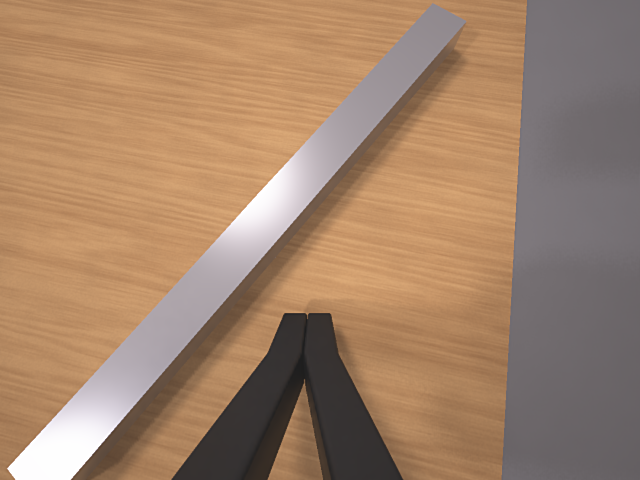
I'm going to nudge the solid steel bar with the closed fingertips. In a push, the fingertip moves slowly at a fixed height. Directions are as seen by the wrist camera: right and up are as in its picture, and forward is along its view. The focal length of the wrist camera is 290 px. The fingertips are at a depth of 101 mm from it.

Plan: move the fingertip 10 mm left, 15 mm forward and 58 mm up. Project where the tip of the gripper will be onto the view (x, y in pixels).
[284, 174]

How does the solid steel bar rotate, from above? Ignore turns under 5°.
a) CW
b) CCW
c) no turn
c

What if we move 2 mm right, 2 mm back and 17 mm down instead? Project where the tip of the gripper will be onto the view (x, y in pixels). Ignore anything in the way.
[312, 378]
